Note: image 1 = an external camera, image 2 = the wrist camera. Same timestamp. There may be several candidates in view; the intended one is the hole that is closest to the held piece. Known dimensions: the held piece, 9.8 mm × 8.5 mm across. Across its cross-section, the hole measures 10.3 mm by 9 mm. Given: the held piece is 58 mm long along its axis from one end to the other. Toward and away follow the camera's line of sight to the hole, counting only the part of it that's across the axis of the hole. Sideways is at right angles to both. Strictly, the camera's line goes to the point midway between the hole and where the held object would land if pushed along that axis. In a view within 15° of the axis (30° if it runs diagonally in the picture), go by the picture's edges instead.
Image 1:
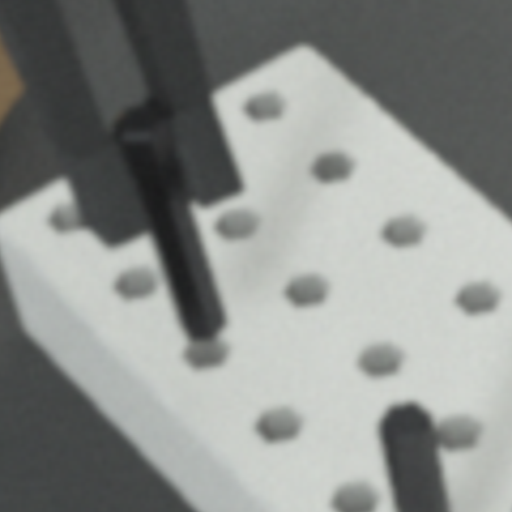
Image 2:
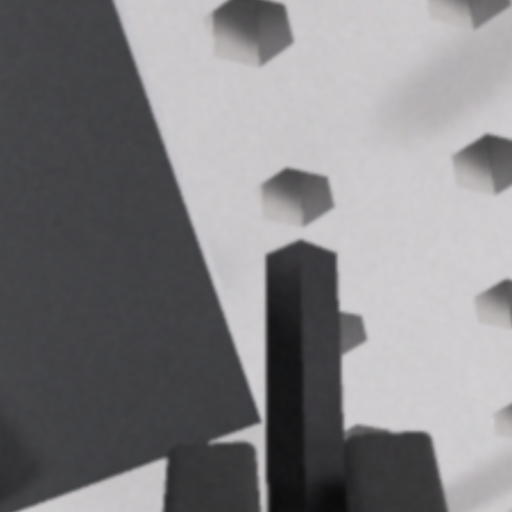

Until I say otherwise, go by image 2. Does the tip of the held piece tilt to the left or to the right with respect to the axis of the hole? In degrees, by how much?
Right, 2 degrees
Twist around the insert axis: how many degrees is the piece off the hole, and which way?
9°, clockwise
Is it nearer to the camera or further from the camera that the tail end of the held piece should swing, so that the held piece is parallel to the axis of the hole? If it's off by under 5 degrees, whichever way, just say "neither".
neither
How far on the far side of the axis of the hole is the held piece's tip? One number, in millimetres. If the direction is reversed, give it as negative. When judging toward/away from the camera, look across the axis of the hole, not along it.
2
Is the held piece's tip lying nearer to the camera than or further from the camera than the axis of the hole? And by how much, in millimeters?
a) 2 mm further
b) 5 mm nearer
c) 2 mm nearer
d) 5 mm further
a
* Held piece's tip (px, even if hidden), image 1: [204, 327]
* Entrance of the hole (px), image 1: [207, 351]
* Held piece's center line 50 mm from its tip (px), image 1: [147, 149]
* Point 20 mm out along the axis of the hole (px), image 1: [188, 283]
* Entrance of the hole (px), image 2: [295, 198]
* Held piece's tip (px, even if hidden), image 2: [301, 264]
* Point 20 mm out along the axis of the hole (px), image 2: [303, 321]
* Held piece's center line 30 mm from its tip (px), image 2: [306, 466]
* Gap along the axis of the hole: 9 mm
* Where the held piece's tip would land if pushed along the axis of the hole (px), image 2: [297, 210]
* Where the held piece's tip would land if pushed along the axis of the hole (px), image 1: [212, 357]
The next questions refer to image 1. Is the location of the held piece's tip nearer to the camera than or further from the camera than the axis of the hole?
Nearer
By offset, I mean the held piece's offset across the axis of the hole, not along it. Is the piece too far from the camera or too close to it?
Too close to the camera, by 2 mm.
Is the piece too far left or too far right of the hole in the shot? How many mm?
Right, 1 mm
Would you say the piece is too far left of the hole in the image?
No
